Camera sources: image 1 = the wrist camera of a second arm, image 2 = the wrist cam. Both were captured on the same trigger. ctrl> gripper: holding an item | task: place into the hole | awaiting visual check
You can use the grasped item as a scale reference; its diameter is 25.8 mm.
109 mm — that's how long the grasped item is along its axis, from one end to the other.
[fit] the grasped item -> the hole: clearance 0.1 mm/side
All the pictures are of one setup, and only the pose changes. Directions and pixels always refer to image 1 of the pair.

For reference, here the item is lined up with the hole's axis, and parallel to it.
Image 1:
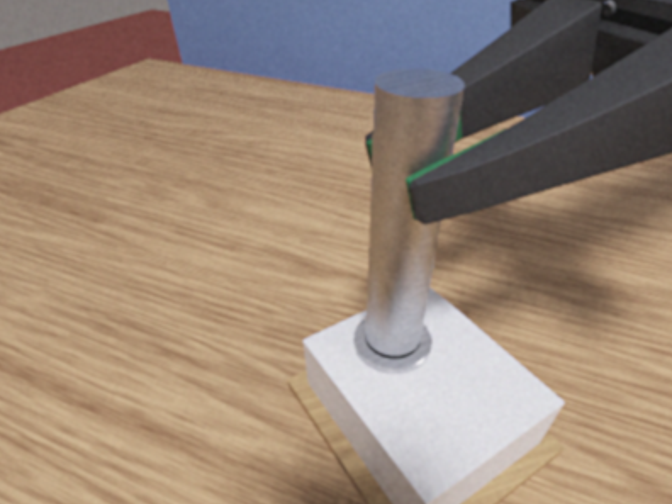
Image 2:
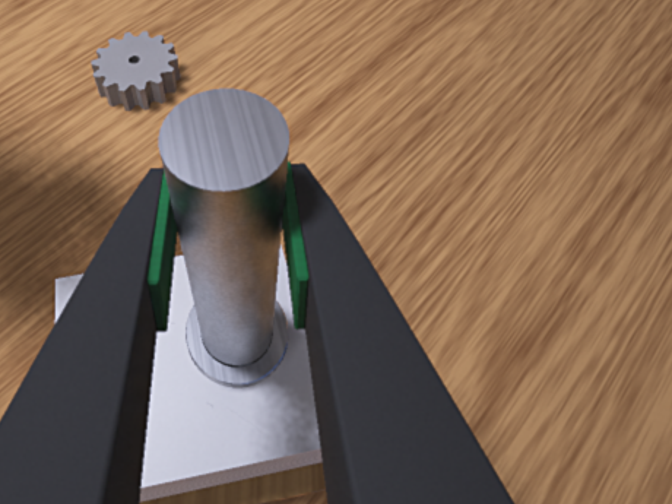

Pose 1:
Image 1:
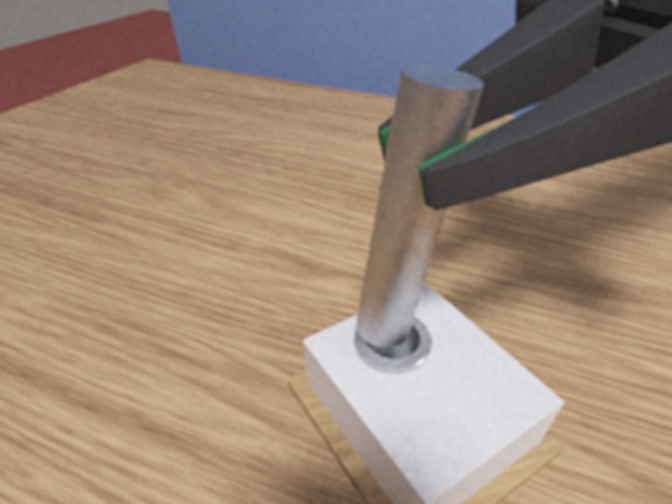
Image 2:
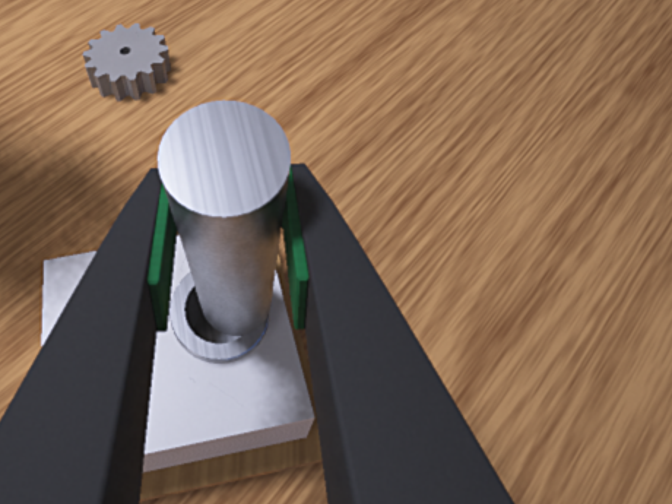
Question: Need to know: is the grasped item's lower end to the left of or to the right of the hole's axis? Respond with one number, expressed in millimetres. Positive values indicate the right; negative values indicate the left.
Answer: -5
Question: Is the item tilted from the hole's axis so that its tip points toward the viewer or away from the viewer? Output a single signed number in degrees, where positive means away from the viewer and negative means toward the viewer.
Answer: -4
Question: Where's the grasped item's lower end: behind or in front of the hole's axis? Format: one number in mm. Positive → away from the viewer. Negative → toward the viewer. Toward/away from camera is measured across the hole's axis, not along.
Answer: +4
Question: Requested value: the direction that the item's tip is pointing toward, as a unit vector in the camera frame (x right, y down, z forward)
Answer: [-0.13, 0.75, 0.65]
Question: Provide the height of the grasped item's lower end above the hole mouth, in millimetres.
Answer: 2 mm

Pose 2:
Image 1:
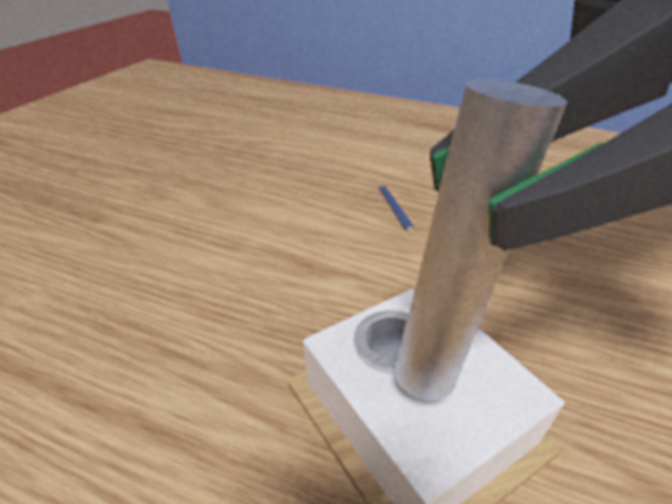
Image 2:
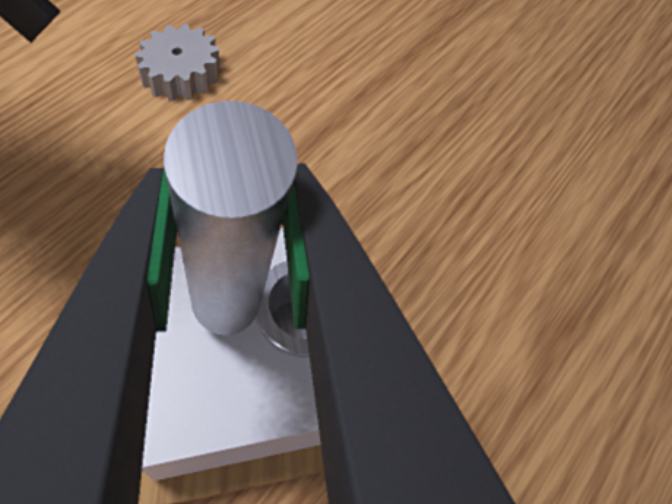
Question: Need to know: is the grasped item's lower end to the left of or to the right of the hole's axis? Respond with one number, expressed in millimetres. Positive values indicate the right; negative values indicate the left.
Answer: +16
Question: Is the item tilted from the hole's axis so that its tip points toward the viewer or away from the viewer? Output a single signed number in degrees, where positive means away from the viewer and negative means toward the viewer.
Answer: -7
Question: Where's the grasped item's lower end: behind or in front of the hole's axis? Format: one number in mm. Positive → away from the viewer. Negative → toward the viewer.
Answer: -24
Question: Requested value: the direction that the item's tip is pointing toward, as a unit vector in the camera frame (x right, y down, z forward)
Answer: [-0.12, 0.78, 0.62]
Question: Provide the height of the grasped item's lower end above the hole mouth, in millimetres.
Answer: 6 mm

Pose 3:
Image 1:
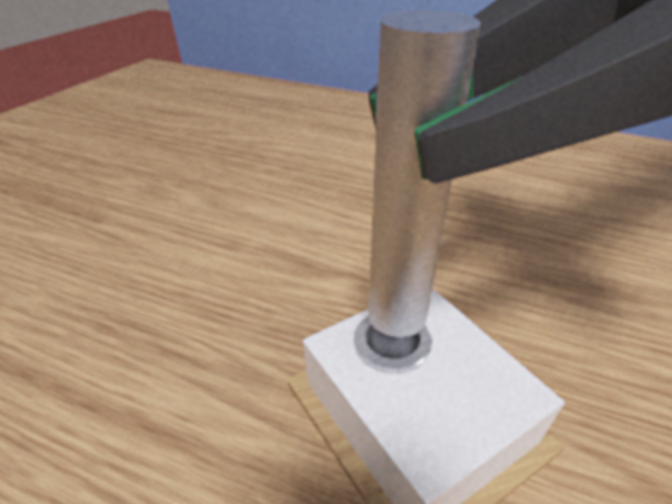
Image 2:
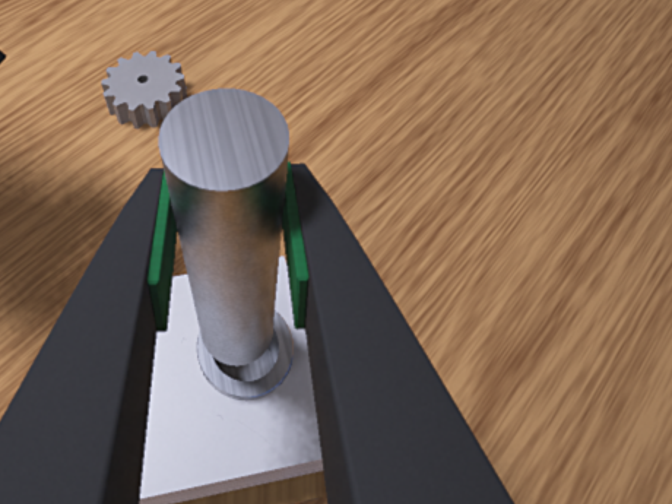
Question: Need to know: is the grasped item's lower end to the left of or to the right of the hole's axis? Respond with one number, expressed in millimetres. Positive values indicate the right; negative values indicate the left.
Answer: +1
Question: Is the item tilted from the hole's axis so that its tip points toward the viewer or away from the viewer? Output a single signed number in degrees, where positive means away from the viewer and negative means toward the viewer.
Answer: 0
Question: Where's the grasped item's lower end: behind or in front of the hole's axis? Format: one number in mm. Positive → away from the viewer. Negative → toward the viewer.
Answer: -3
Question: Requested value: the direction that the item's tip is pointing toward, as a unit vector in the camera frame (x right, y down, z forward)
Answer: [-0.01, 0.72, 0.70]
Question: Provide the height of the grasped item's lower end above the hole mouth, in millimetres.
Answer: 18 mm
